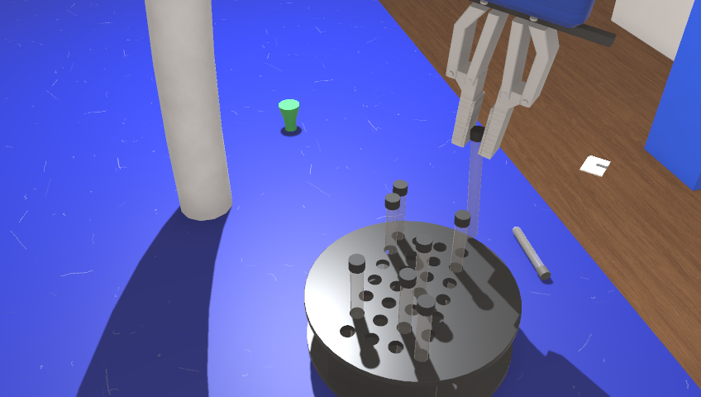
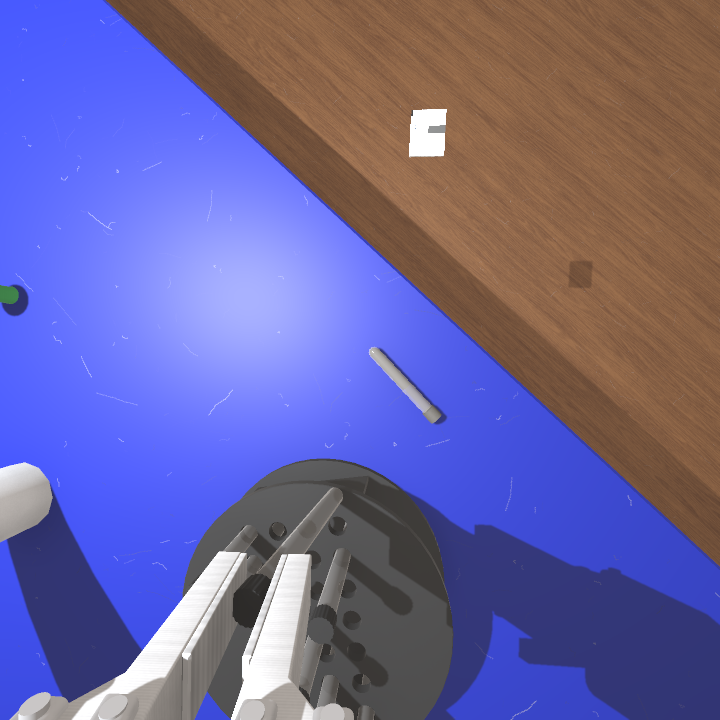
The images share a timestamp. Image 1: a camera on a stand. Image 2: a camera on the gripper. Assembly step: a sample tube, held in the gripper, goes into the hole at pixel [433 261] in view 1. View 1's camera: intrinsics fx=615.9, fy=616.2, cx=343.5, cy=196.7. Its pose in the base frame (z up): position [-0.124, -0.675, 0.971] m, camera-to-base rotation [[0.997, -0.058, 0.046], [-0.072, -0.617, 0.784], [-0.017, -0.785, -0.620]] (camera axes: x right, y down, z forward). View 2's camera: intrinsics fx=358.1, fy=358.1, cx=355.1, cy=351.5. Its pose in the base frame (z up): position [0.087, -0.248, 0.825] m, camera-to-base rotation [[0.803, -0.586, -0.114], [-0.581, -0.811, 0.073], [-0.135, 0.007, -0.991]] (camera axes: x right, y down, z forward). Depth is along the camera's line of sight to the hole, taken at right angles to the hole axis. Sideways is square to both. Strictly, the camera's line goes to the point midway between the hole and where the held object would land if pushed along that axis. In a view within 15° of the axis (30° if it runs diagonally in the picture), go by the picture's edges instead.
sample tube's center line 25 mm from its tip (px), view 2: (322, 512)
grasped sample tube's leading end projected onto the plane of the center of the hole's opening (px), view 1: (470, 238)
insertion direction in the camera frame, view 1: [0.02, 0.78, 0.62]
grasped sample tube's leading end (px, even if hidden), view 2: (335, 495)
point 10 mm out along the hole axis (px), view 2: (307, 570)
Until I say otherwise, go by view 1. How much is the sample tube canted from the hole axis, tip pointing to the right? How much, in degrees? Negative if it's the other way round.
+4
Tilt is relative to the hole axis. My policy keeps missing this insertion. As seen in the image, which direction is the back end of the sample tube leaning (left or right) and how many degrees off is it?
Left, 4 degrees
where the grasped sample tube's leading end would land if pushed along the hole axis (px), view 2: (336, 492)
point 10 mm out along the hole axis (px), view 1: (434, 252)
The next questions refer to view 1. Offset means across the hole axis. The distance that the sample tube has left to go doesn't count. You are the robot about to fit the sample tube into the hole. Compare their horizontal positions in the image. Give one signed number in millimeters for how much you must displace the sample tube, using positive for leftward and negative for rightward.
+27.9 mm
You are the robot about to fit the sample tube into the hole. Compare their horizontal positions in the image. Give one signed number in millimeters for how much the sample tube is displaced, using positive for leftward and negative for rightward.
-27.9 mm
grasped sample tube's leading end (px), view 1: (471, 235)
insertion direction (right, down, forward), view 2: [0.13, -0.01, 0.99]
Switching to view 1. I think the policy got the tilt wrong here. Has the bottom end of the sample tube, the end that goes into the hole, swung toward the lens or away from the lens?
toward
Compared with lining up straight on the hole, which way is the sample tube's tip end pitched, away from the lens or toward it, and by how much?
Toward the lens, 4°
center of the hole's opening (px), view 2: (311, 559)
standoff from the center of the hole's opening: 4.1 mm
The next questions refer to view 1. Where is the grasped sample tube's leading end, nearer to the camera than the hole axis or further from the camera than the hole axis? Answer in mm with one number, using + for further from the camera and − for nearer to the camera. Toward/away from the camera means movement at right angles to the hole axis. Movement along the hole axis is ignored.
+34.0
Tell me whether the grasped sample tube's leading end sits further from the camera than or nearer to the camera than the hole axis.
further
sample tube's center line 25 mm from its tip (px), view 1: (472, 210)
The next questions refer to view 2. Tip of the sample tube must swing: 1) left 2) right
1
